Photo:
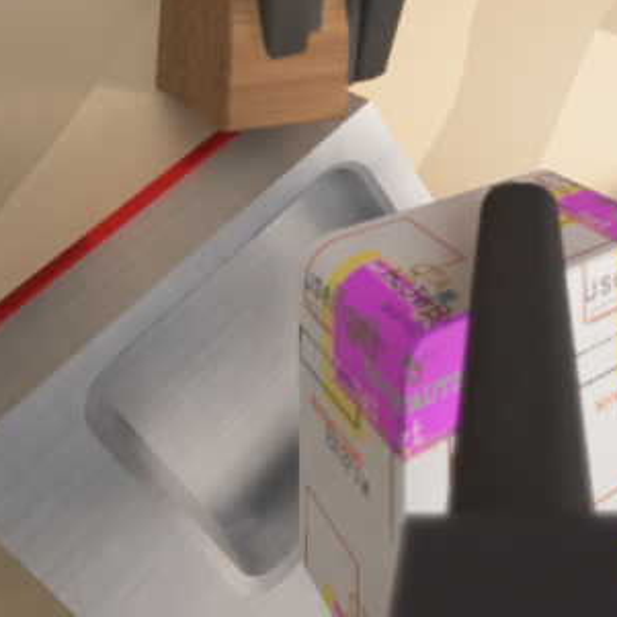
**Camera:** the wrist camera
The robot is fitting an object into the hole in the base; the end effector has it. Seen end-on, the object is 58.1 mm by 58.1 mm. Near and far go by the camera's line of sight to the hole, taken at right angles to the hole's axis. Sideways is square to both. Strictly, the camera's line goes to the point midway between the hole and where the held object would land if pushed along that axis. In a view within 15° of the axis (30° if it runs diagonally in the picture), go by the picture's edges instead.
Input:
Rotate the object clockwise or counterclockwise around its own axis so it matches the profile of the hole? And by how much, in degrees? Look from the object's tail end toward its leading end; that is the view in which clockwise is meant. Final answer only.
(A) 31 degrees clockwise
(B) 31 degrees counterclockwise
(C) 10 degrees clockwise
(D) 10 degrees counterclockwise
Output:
B
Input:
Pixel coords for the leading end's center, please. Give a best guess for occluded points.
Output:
[443, 347]
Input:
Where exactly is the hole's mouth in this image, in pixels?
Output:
[307, 367]
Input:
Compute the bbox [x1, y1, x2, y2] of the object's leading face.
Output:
[296, 162, 559, 583]
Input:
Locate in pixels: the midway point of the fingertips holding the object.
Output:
[520, 415]
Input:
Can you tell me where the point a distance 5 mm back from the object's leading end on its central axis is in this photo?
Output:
[458, 360]
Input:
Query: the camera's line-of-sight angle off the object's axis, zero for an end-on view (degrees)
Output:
43 degrees
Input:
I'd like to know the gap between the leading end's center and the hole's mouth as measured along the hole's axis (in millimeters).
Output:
26 mm
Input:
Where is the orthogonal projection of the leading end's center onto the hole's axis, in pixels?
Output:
[364, 435]
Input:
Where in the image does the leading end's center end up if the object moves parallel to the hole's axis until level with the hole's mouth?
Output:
[381, 294]
